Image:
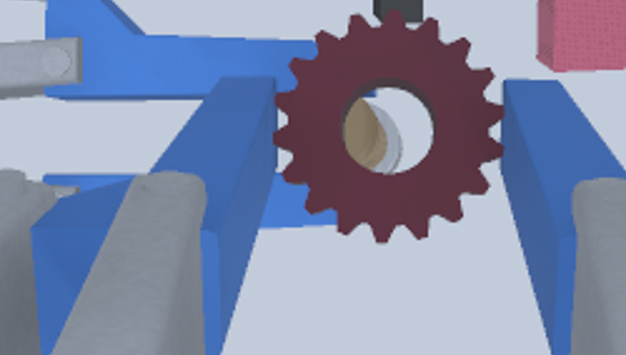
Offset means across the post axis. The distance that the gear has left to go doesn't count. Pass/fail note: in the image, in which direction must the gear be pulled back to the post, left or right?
Left
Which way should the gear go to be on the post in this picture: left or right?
left
